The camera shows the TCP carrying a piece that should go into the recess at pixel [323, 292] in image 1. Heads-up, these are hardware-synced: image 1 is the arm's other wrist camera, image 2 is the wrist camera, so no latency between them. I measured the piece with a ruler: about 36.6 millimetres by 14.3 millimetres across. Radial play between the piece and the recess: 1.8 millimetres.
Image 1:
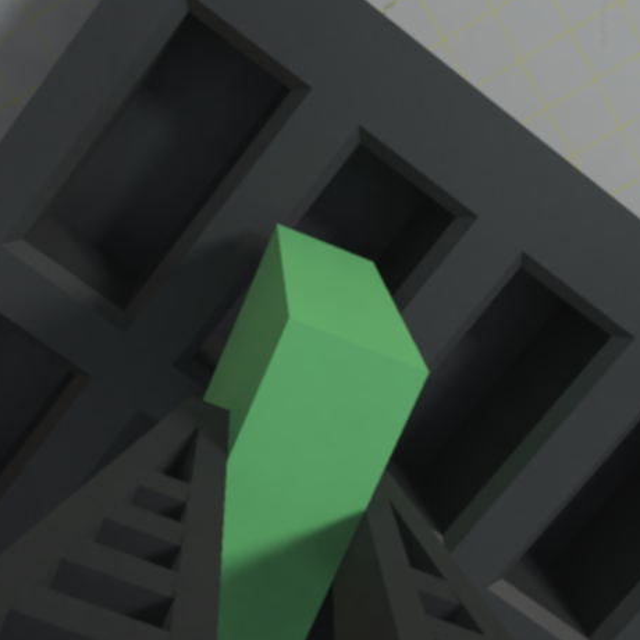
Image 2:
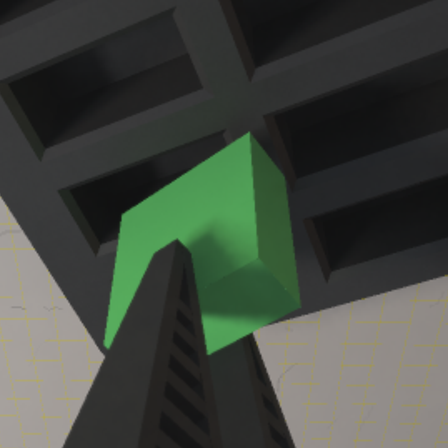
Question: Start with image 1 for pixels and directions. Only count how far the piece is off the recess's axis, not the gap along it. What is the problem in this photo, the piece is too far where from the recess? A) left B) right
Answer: A
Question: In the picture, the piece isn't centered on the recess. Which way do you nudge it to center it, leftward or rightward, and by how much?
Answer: Rightward, 8.5 mm
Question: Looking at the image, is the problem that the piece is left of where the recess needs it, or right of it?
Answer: It's left of it.
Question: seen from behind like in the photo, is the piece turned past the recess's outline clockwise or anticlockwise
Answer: anticlockwise
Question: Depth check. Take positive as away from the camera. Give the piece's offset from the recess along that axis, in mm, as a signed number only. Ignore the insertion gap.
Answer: +7.3
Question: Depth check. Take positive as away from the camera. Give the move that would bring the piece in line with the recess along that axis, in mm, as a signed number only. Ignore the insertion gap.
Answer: -7.3
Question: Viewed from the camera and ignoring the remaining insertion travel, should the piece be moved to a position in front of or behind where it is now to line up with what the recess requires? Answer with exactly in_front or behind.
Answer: in_front
